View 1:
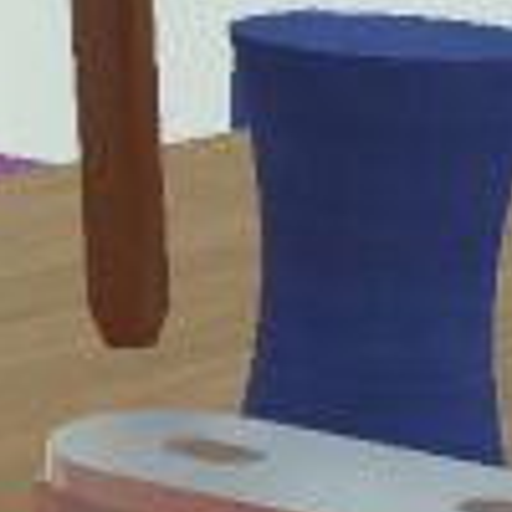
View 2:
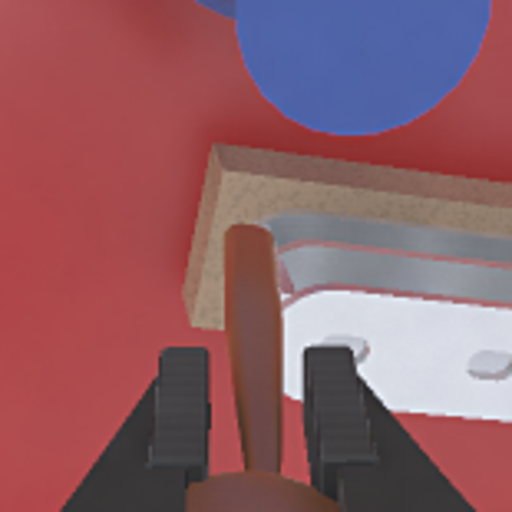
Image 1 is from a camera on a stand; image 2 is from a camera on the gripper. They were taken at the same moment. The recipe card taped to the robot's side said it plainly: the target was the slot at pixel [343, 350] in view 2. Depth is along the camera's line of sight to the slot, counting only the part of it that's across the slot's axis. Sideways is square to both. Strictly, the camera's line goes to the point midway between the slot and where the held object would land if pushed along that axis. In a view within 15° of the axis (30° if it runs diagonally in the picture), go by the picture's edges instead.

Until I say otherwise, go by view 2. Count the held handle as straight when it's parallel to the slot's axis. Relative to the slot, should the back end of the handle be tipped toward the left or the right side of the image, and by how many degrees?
Toward the right side, 5 degrees
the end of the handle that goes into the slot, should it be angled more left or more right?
left
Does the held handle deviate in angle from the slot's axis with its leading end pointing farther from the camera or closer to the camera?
farther
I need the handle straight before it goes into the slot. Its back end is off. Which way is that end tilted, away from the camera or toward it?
Toward the camera.
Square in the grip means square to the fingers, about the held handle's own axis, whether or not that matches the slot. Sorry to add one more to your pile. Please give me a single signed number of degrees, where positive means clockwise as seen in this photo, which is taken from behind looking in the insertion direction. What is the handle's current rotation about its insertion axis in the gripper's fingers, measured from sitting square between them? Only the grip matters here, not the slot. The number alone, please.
10
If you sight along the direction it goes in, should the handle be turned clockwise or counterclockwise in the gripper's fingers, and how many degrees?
Counterclockwise, 10 degrees
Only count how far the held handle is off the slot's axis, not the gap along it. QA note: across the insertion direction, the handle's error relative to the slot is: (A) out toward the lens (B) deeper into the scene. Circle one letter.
A
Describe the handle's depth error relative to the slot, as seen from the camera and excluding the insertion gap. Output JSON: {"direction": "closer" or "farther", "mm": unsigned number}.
{"direction": "closer", "mm": 32.3}
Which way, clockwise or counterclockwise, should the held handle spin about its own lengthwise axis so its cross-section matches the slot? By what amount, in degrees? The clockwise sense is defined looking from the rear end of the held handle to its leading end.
clockwise, 2°
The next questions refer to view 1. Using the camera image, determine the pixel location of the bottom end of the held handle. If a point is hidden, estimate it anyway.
[131, 346]
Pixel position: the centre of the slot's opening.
[212, 450]
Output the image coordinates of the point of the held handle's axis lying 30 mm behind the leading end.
[114, 48]
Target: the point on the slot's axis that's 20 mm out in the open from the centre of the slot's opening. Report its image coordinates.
[221, 238]
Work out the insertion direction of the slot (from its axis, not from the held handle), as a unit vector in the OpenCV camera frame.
[-0.06, 0.95, 0.29]
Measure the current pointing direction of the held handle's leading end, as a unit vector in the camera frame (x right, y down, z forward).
[0.04, 0.99, 0.13]
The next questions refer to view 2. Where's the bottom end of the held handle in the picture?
[248, 232]
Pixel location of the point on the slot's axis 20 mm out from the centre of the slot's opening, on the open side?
[368, 405]
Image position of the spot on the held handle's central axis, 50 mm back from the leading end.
[255, 341]
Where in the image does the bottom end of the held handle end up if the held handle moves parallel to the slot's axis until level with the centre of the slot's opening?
[246, 228]
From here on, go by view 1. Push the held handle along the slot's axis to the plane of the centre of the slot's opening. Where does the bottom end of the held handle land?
[130, 364]
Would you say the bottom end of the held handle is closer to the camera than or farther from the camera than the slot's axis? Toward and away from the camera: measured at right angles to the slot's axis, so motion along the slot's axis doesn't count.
farther
